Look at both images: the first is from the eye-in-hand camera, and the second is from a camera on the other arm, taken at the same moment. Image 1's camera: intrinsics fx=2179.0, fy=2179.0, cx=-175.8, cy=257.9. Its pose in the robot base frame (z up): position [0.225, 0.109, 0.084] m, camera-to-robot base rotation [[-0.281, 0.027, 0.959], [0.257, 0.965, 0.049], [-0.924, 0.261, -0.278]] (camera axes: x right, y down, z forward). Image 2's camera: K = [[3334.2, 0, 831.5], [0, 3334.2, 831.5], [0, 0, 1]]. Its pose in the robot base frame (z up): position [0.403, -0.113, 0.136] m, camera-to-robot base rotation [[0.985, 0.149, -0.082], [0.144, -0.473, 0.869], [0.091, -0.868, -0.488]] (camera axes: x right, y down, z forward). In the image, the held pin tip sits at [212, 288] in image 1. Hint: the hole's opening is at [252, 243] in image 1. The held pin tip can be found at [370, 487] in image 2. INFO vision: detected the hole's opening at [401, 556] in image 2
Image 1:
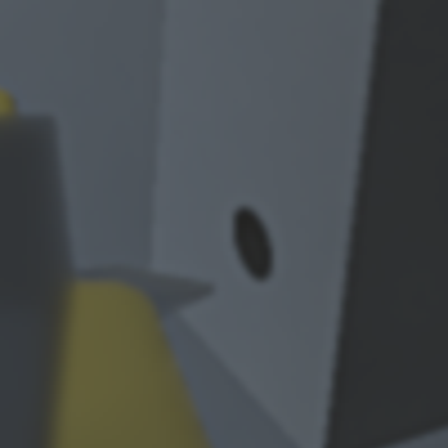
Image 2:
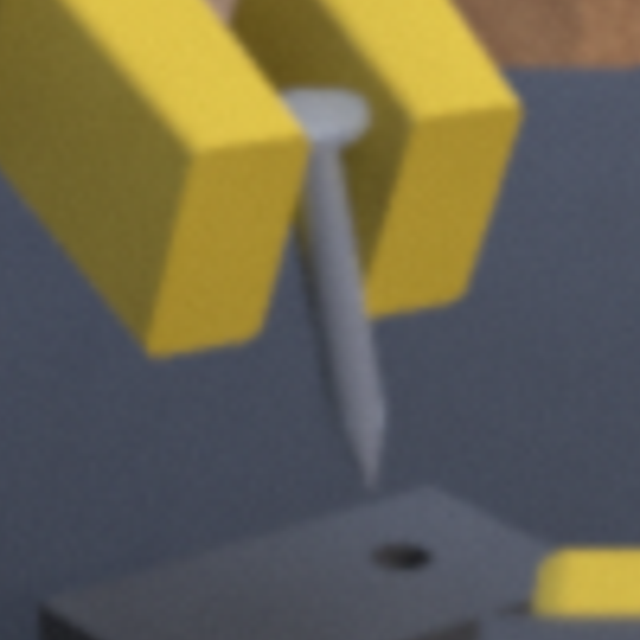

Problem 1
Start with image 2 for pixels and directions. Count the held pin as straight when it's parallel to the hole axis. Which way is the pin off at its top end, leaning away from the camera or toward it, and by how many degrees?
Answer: Toward the camera, 6°

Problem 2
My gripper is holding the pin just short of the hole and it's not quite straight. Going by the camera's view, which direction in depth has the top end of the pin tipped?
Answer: Toward the camera

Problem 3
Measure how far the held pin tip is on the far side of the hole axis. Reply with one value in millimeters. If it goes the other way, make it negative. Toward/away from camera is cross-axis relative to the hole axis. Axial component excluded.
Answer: +2.2

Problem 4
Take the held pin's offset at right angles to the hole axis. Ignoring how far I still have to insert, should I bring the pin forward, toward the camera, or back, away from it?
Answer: I should bring it forward.

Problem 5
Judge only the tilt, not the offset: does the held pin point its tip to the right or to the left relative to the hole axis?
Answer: right

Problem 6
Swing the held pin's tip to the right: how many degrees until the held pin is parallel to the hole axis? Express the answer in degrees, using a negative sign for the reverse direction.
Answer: -10
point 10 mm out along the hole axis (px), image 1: [106, 287]
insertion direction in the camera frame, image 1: [0.92, -0.26, 0.28]
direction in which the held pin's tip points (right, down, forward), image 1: [0.90, -0.11, 0.42]
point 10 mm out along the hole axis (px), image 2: [405, 440]
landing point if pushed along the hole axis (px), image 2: [368, 543]
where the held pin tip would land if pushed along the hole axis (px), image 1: [283, 267]
